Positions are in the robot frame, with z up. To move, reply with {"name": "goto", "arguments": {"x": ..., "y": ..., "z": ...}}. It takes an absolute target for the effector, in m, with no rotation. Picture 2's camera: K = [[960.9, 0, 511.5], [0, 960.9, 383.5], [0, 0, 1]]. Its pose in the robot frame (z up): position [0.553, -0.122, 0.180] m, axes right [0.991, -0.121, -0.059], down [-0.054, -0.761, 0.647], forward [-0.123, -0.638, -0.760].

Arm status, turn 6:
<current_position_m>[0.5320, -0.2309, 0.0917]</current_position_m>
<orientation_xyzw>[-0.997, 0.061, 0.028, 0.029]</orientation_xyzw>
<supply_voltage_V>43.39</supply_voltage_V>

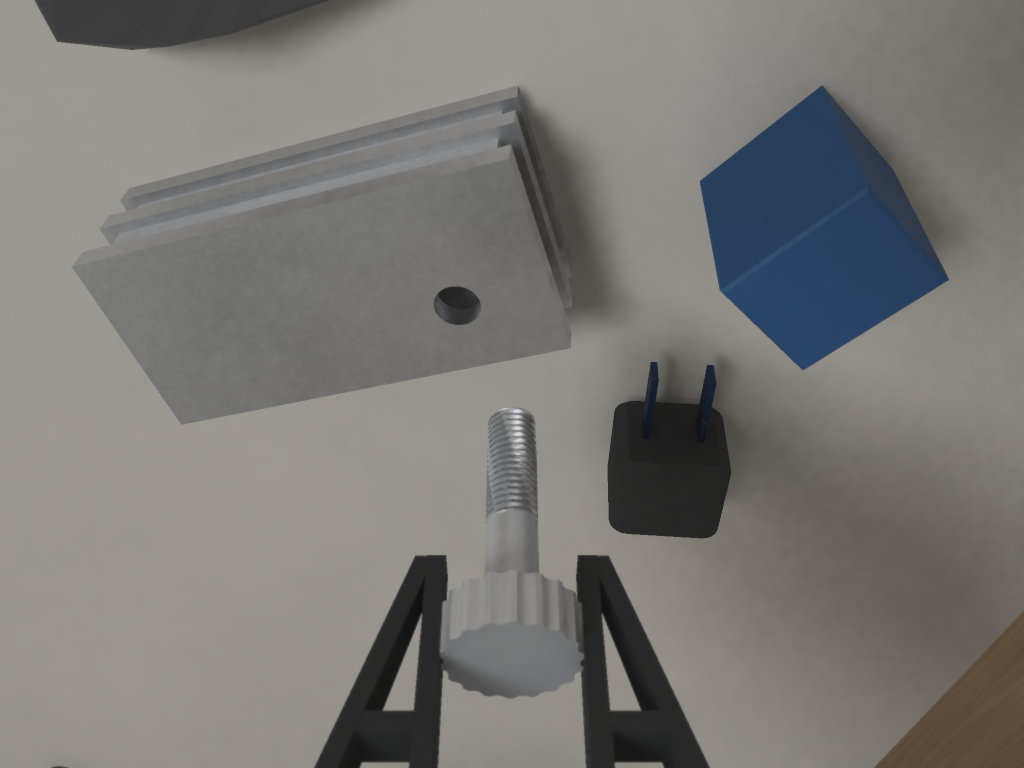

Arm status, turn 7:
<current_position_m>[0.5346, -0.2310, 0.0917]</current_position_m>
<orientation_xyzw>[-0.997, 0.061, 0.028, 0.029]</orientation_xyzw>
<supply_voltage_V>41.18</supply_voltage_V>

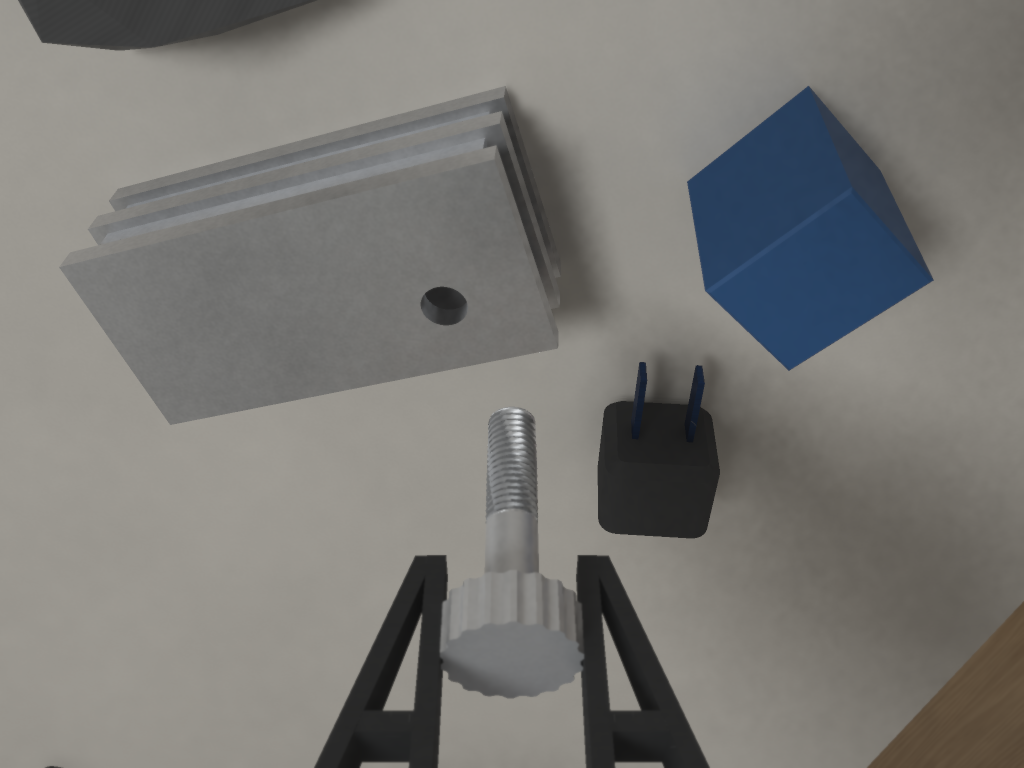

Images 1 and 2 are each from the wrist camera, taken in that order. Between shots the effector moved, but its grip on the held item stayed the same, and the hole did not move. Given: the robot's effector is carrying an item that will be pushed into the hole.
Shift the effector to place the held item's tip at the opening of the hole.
{"name": "goto", "arguments": {"x": 0.5195, "y": -0.2306, "z": 0.0580}}

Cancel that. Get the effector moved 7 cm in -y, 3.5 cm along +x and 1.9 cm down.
{"name": "goto", "arguments": {"x": 0.5696, "y": -0.3010, "z": 0.0727}}
